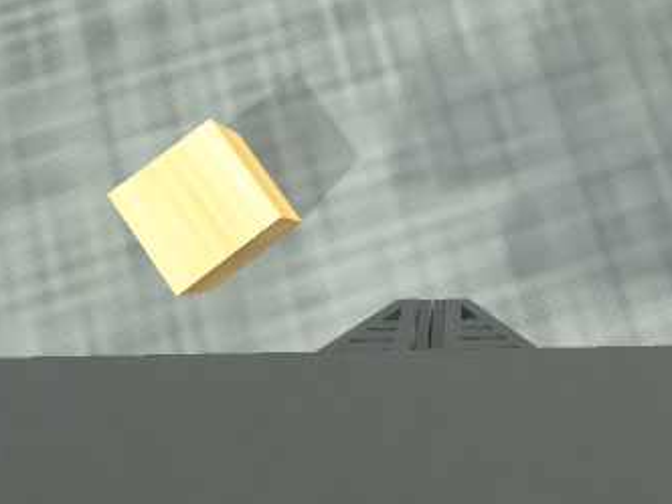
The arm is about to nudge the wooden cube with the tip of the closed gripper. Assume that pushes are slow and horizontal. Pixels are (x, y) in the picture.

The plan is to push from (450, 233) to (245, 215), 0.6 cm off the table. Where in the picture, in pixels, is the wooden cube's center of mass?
(210, 208)

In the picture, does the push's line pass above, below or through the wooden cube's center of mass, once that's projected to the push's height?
Through it

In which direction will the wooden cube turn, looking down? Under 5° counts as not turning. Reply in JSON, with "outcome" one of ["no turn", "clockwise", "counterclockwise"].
{"outcome": "no turn"}
